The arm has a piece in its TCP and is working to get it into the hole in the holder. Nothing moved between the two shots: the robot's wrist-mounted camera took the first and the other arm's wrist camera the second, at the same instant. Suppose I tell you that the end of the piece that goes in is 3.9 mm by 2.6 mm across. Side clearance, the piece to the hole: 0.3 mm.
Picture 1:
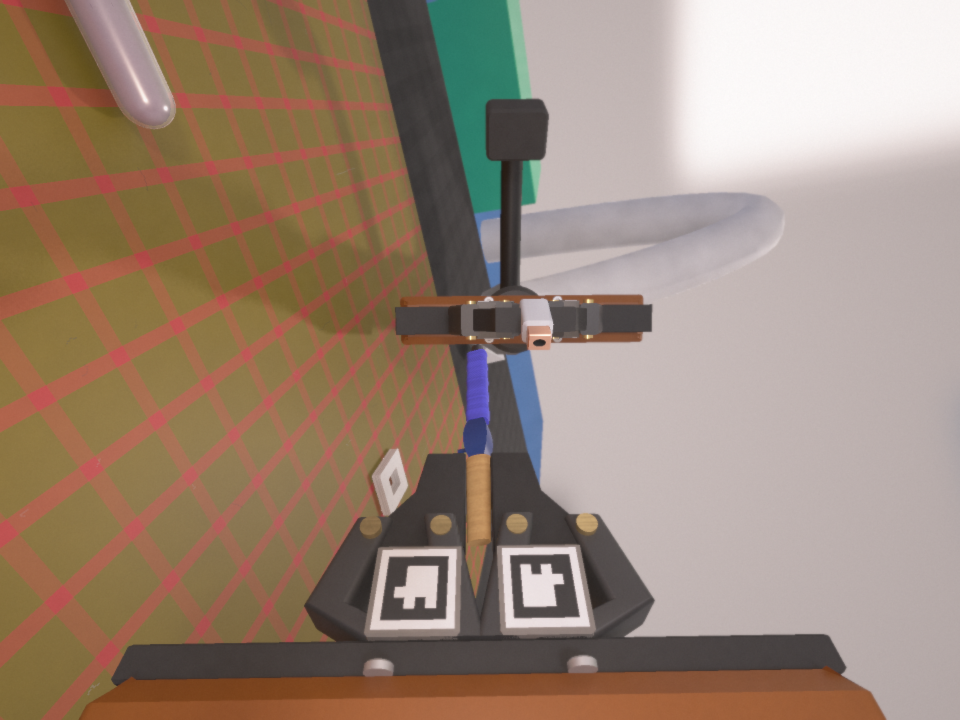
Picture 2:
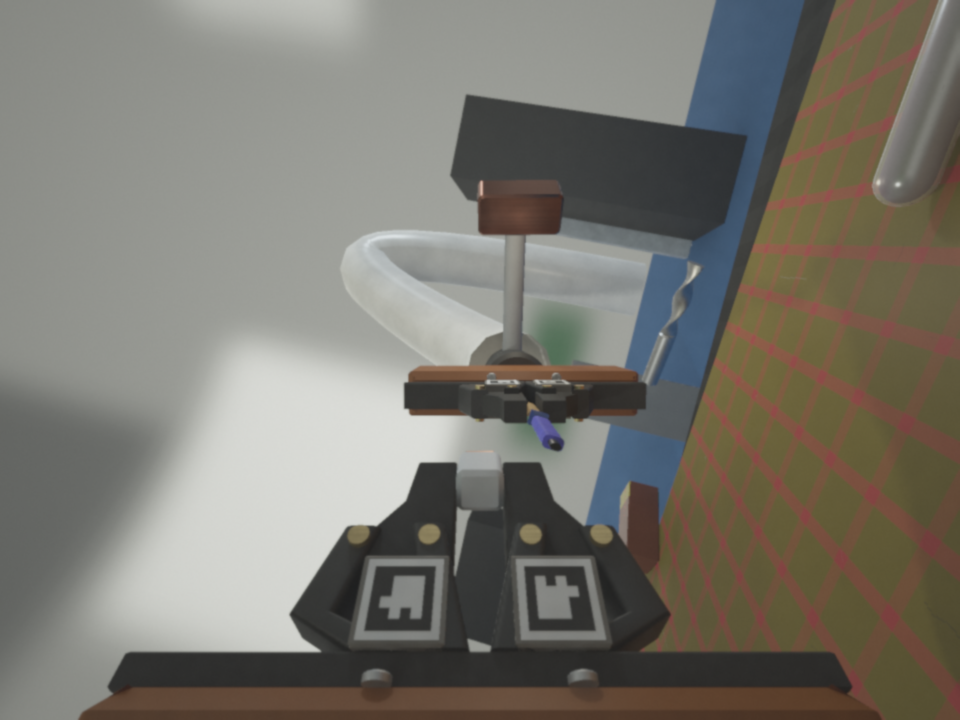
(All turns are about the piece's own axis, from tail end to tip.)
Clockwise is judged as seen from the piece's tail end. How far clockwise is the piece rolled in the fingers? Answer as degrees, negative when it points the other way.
-17.2
